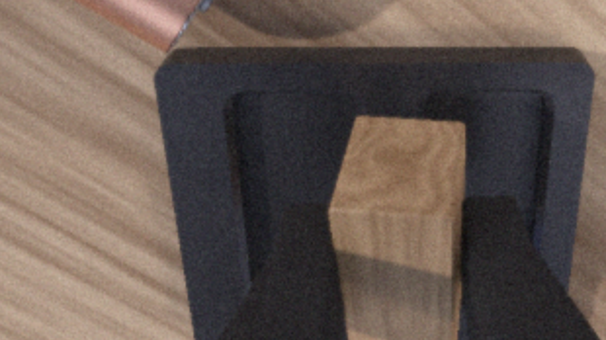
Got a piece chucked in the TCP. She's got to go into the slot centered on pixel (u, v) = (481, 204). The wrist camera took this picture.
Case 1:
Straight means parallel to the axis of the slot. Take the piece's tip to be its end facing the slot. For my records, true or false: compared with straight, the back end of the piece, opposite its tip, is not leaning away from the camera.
False
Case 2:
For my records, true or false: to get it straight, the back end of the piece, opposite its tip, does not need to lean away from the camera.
True
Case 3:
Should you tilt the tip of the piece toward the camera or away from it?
away
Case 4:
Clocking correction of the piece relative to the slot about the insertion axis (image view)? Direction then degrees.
CW 2 deg
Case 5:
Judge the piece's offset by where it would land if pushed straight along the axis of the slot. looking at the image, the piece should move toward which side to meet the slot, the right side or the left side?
the right side
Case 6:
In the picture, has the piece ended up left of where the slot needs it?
Yes
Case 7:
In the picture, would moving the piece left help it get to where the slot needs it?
No
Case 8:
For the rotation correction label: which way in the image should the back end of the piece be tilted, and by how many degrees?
Right, 11°
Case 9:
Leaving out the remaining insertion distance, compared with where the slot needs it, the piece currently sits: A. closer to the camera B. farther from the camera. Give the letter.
A
